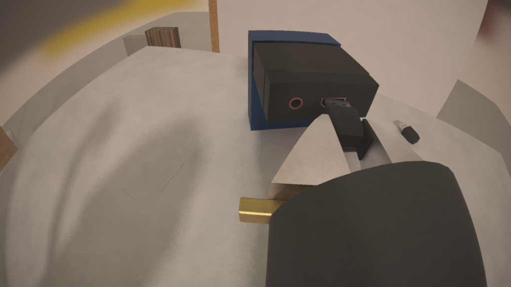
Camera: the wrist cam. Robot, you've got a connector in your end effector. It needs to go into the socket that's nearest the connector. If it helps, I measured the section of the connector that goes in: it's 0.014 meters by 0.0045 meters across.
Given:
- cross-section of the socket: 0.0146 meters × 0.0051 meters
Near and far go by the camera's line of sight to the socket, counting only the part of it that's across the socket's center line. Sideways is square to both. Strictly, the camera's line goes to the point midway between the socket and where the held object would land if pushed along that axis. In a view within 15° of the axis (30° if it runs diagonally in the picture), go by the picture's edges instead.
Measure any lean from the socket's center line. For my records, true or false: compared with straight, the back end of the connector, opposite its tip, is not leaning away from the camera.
True

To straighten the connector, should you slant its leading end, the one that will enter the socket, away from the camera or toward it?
toward

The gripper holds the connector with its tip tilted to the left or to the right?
The tip is tilted to the right.

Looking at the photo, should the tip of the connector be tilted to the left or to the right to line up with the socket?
To the left.

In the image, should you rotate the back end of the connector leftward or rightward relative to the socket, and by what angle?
Rightward, 8.7°

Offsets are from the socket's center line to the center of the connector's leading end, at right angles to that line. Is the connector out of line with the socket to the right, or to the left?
right

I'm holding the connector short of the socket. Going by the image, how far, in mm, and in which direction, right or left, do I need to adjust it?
1.5 mm, left

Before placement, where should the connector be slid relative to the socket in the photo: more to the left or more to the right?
It should be slid more to the left.

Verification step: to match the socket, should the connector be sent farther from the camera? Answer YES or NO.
YES
